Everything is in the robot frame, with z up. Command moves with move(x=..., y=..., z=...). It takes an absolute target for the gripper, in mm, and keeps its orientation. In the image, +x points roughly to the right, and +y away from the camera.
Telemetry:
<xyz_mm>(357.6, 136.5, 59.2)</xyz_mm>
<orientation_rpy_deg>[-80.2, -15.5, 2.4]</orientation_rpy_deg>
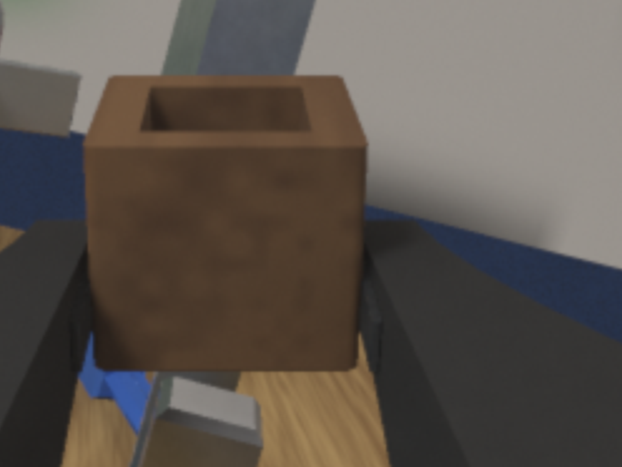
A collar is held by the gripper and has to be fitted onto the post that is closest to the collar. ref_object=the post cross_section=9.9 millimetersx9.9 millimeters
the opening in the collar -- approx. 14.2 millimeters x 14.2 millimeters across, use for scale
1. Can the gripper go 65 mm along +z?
move(x=357.6, y=136.5, z=124.2)
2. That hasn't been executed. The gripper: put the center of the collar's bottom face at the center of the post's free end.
move(x=358.6, y=132.6, z=51.8)
